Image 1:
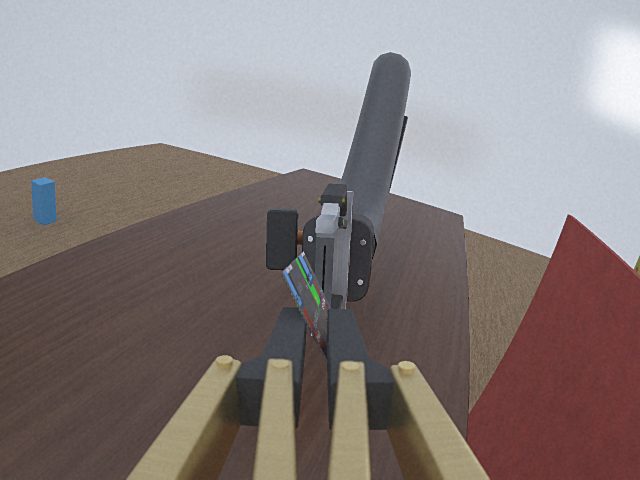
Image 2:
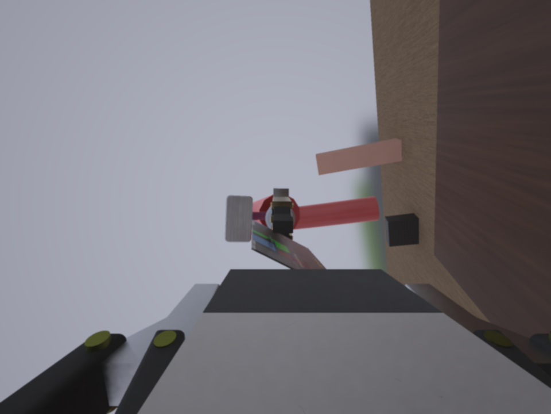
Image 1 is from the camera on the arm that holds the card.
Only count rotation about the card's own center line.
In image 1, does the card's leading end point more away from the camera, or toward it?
Away
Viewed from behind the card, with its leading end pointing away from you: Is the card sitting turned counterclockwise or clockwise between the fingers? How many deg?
27° counterclockwise
